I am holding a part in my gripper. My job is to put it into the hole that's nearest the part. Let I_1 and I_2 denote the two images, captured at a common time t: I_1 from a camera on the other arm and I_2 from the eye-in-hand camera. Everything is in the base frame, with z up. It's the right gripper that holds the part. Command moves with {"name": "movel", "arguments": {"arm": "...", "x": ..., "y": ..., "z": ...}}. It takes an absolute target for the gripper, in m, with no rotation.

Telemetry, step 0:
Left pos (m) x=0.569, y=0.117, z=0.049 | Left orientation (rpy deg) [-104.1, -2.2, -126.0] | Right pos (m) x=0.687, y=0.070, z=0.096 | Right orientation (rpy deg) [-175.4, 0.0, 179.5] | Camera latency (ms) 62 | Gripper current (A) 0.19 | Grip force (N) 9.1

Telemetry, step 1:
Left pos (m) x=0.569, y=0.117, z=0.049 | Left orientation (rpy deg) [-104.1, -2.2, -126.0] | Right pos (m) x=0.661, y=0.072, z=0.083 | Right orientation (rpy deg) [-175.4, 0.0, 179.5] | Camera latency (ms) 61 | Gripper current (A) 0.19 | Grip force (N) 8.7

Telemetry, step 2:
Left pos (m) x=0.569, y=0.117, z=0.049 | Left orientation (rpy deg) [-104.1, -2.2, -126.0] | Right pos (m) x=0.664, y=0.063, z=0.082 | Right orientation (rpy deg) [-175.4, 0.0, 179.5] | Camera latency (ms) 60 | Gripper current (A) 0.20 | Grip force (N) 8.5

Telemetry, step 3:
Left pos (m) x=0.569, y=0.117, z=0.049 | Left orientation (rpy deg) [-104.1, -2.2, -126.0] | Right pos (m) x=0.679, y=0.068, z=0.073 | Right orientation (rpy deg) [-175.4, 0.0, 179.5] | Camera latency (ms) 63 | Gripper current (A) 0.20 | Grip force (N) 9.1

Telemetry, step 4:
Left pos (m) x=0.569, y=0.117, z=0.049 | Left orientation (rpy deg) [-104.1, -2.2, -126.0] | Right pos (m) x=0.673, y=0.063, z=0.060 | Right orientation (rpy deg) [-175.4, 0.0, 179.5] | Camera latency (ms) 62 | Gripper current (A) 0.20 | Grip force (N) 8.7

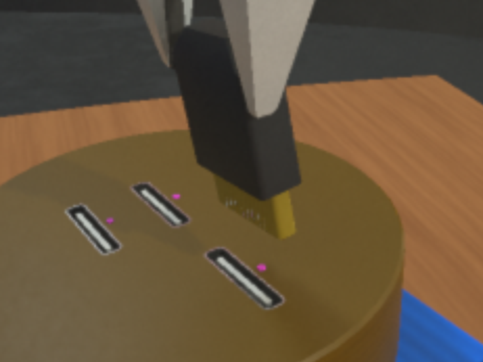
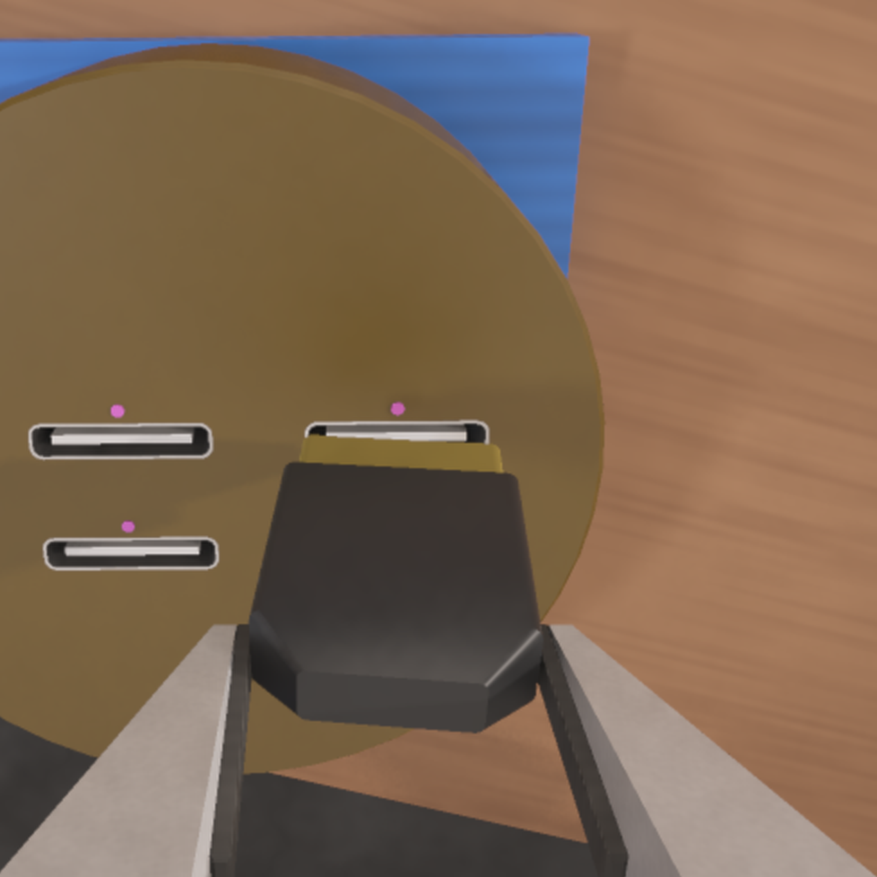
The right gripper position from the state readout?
x=0.673, y=0.063, z=0.060

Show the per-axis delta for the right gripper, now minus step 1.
x=0.012, y=-0.009, z=-0.023
